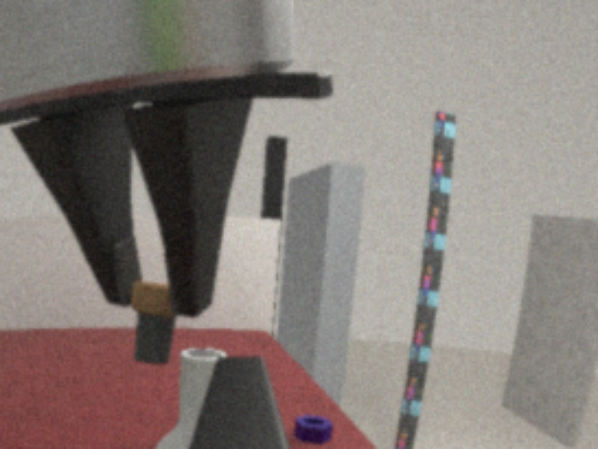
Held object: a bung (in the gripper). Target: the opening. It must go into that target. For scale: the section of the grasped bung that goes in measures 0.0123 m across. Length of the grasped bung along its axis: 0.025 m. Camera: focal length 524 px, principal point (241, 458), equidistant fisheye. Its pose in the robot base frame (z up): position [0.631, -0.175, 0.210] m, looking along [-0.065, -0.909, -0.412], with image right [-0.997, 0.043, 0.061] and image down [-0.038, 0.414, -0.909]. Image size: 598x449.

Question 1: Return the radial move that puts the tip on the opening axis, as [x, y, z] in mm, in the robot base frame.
[-16.4, -16.6, 0.0]
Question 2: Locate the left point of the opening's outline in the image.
(185, 353)
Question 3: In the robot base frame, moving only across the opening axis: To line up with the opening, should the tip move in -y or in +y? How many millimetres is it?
Hard to tell from this view: probably between 25.0 mm -y and 11.0 mm -y. I'd look again from closer, or from another side.
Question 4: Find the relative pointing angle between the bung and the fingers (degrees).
28°
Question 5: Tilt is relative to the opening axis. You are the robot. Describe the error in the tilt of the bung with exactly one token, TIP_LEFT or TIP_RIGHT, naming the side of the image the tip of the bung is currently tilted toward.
TIP_LEFT
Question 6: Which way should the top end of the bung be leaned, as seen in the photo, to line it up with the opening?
Left
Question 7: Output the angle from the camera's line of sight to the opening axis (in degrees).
77°
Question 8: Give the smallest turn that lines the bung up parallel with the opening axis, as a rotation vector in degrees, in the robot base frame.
[-5, 6, 0]
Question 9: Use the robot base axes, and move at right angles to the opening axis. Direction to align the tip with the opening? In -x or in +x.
-x
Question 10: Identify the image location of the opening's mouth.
(203, 353)
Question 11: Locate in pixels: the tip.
(151, 360)
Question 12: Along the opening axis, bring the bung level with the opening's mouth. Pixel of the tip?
(151, 363)
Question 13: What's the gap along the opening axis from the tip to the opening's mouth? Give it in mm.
0.9 mm
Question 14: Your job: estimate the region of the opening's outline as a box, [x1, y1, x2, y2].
[185, 349, 221, 357]
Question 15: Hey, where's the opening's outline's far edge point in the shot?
(202, 349)
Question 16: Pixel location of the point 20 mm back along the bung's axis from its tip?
(159, 299)
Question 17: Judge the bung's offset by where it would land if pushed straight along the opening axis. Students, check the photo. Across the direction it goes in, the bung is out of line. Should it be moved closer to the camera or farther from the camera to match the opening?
Farther
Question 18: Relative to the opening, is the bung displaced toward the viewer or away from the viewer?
Toward the viewer
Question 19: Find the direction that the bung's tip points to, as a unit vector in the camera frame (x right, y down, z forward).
[-0.16, 0.93, 0.33]
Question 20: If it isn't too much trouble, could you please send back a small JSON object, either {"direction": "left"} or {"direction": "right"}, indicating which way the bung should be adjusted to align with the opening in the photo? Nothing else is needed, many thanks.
{"direction": "right"}
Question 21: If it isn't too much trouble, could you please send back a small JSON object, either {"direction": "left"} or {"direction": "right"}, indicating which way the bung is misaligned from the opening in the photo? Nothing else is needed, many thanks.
{"direction": "left"}
